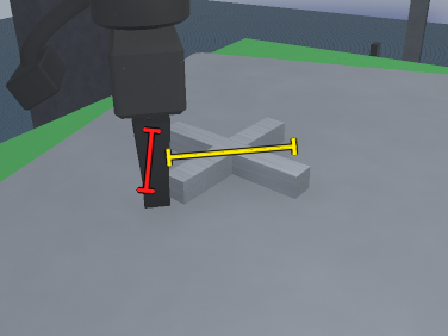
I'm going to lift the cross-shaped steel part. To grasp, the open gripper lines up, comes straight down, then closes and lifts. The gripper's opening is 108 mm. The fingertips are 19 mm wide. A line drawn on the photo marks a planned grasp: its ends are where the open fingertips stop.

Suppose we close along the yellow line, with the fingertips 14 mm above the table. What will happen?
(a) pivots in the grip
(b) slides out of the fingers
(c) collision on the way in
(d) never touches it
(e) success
e
